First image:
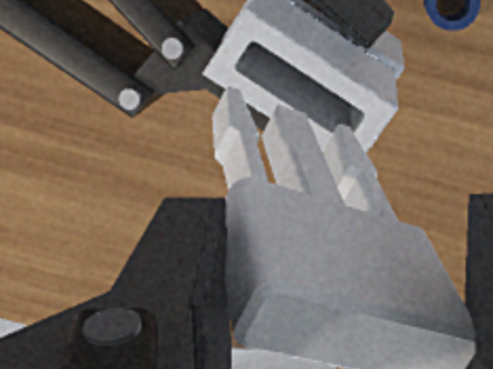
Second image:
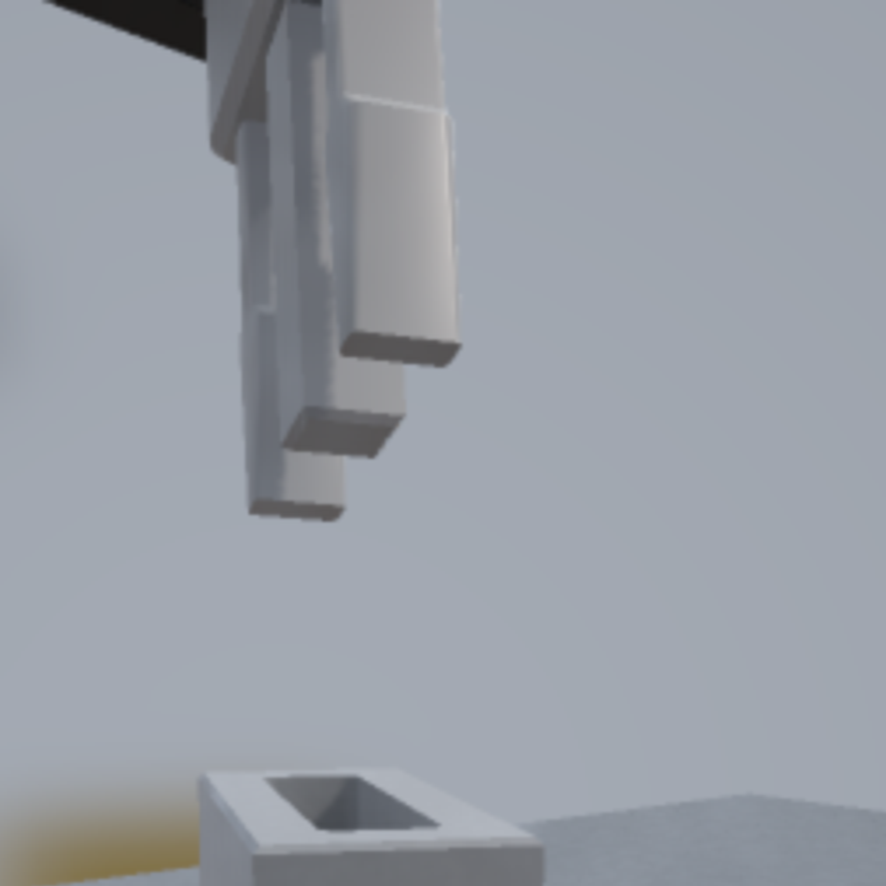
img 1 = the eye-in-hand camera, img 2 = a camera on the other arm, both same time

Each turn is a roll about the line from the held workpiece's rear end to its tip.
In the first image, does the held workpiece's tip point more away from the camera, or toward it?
Away
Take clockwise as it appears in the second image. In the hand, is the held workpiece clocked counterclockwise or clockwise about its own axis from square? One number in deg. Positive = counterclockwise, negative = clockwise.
27
